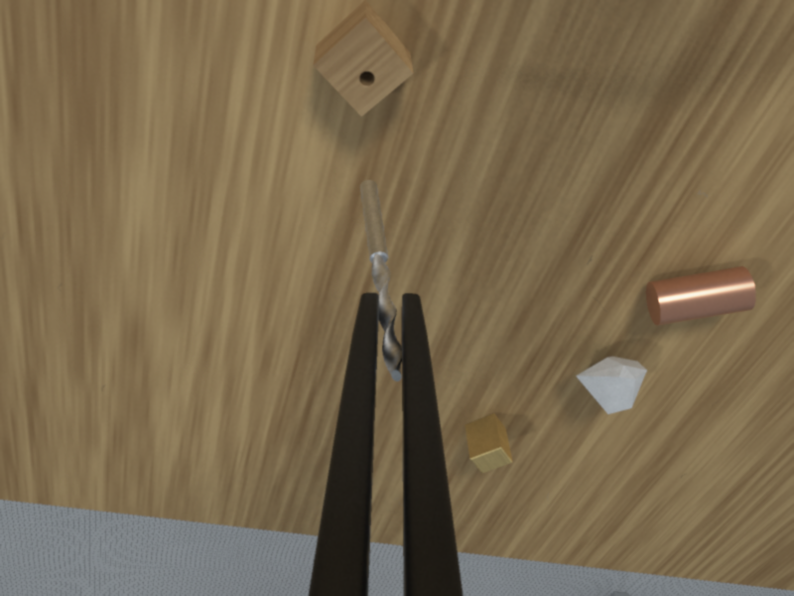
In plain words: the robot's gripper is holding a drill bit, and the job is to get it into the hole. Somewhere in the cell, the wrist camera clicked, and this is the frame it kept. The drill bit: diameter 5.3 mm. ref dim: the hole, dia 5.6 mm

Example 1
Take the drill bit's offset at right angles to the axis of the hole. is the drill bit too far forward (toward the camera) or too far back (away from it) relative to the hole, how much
too far back, 11.1 mm
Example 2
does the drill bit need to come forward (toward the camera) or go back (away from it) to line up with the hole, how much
forward, 11.1 mm
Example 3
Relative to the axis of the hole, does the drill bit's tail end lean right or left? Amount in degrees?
Right, 5 degrees
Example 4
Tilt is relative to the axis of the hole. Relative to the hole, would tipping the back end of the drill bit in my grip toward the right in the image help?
No
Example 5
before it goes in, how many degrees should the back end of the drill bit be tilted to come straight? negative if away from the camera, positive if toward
+10°
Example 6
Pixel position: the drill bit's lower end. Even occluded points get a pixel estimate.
(368, 185)
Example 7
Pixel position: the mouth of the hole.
(367, 79)
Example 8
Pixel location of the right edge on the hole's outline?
(374, 79)
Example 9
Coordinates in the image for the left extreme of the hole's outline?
(359, 79)
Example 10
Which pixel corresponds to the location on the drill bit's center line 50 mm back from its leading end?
(386, 309)
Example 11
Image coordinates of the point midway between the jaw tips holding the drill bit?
(390, 305)
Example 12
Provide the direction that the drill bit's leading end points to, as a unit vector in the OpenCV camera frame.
[-0.12, -0.76, 0.63]
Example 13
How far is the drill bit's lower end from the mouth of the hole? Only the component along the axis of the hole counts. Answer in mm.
57.3 mm
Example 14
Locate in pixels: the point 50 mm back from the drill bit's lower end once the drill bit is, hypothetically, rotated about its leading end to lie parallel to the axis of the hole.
(369, 285)
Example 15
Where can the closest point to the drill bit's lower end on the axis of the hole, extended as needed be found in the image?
(368, 153)
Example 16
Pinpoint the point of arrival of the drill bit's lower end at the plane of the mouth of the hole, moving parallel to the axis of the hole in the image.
(367, 107)
